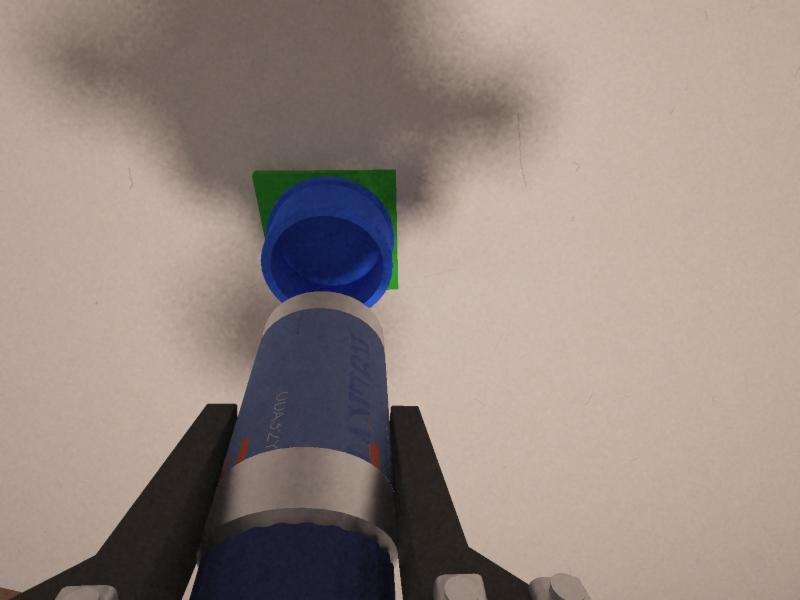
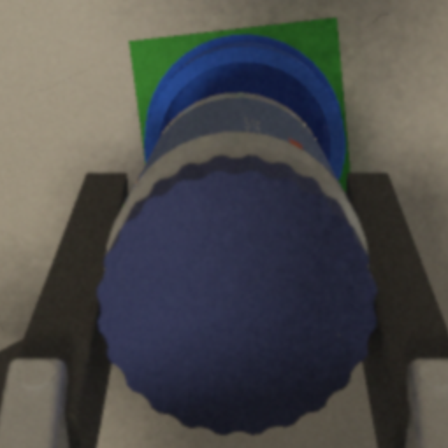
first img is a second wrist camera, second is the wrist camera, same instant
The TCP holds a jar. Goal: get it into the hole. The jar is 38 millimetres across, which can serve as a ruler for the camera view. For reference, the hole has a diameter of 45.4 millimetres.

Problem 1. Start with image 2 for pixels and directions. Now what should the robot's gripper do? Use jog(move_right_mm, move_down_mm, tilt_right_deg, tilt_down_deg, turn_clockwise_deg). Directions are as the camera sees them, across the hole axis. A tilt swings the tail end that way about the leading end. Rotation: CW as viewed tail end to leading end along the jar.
jog(1.9, 0.5, 0, 0, 0)
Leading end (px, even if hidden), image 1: [325, 337]
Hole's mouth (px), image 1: [327, 268]
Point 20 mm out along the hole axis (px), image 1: [324, 295]
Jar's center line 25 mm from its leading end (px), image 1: [318, 393]
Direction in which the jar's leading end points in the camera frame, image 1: [-0.07, -0.56, 0.83]
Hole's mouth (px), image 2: [244, 148]
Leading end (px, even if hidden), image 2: [237, 179]
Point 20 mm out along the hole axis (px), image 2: [245, 161]
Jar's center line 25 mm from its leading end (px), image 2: [237, 204]
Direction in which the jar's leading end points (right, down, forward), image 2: [0.00, -0.20, 0.98]
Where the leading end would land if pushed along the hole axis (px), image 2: [237, 146]
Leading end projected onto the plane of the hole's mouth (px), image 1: [332, 269]

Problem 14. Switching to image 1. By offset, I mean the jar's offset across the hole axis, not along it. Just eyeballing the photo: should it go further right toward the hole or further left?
It should go further left.

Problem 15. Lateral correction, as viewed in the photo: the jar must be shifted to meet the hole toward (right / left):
Left
